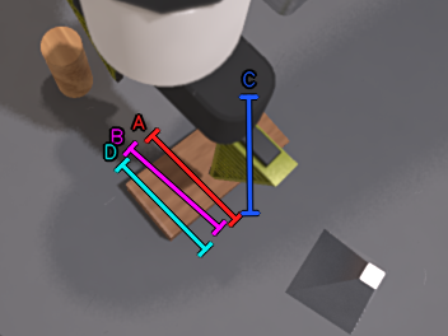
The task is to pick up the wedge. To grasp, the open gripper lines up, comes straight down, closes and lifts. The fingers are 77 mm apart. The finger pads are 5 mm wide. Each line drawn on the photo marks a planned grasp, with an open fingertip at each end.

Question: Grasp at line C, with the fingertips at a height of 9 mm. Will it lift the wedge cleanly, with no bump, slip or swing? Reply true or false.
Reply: false
